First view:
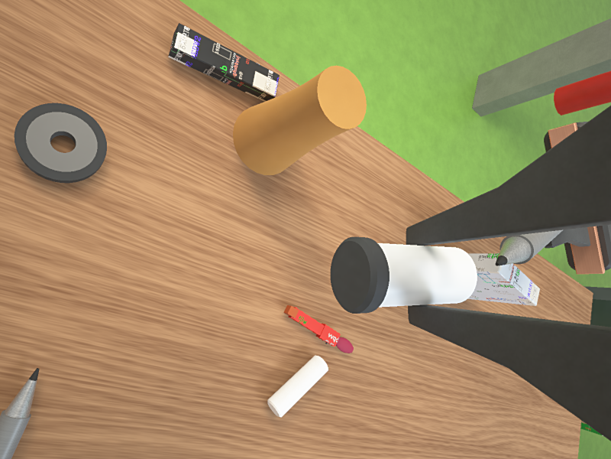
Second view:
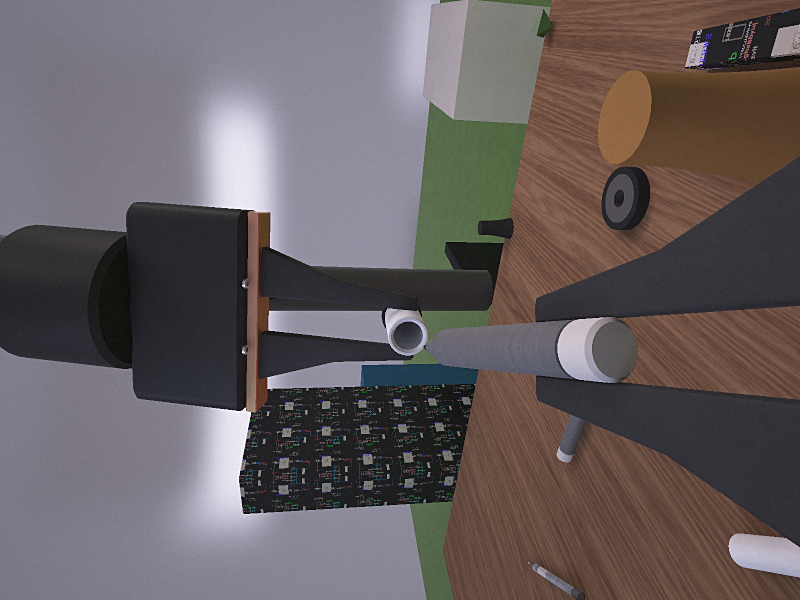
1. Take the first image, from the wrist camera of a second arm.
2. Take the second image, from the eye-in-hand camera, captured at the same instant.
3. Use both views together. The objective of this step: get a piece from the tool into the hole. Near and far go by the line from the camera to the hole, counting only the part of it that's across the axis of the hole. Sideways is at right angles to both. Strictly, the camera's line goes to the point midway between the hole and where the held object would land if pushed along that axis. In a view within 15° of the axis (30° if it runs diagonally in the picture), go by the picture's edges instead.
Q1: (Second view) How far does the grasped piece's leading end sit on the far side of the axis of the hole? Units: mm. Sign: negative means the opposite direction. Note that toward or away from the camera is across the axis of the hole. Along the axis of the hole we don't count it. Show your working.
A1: The second view: leading end at (424, 347), hole at (408, 336)
The first view: leading end at (496, 264), hole at (453, 275)
Let g be the gap along the axis, d the offset away from the second view's camera, and s the offset to the right in the second view
s ≈ 5.1 mm
In the second view it looks 6.3 mm out along the axis: 0.29 g + 0.96 d - 0.04 s = 6.3
In the first view it looks 16.2 mm out along the axis: 0.63 g - 0.32 d - 0.71 s = 16.2
Solving: g = 30.3 mm, d = -2.4 mm
Final answer: -2.4
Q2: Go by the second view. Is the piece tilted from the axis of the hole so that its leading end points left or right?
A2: Left
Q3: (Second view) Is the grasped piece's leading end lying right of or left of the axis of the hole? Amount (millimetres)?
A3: 5.1 mm right
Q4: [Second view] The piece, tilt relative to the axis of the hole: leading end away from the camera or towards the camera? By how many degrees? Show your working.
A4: Leading end at (424, 347)
50 mm back along its center line: (482, 347)
If it were straight, that would be at (445, 395)
The difference has a component of 26.5 px towards the camera
At about 3.02 px/mm, that's 26.5 / 3.02 = 8.8 mm
Its rear end leans asin(8.8 / 50) = 10° that way, so its leading end points away from the camera
Final answer: 10° away
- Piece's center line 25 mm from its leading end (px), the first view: (517, 248)
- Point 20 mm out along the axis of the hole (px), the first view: (489, 275)
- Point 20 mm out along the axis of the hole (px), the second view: (412, 349)
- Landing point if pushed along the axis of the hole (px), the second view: (416, 328)
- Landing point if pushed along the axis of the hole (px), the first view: (444, 263)
